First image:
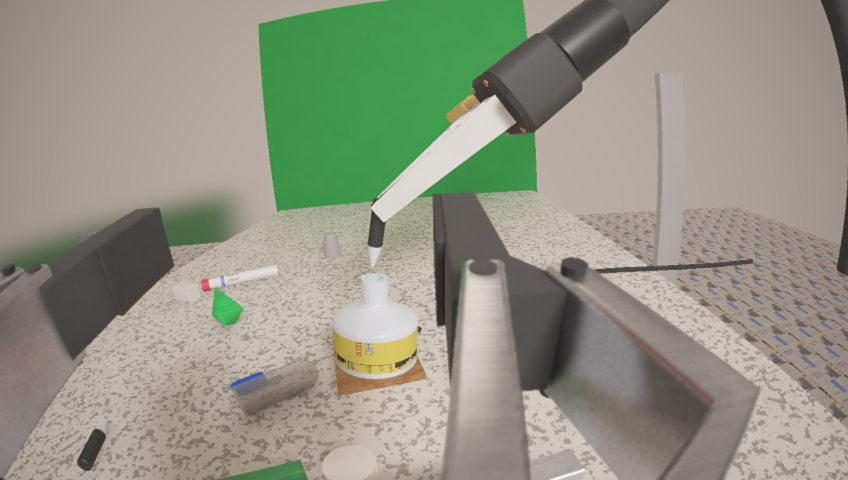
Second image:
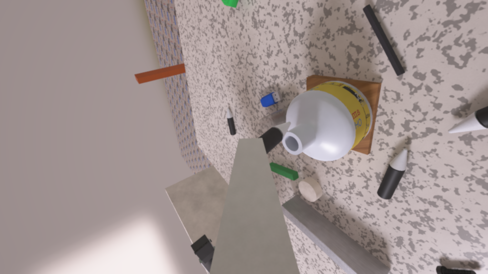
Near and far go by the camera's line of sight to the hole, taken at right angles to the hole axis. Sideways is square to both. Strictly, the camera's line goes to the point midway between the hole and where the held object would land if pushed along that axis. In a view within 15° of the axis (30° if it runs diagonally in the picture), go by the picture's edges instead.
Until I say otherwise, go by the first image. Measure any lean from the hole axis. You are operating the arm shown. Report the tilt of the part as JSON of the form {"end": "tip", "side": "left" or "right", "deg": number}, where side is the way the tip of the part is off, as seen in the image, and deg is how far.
{"end": "tip", "side": "left", "deg": 7}
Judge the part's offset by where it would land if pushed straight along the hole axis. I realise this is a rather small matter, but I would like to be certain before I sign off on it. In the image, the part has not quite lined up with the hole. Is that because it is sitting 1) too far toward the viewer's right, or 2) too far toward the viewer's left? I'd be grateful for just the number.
2
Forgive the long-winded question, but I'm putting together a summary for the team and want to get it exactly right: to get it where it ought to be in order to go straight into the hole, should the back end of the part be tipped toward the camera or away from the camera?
Away
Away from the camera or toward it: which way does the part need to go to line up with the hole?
toward
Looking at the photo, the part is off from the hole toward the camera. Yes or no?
No
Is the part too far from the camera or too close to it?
Too far from the camera, by 19.3 mm.
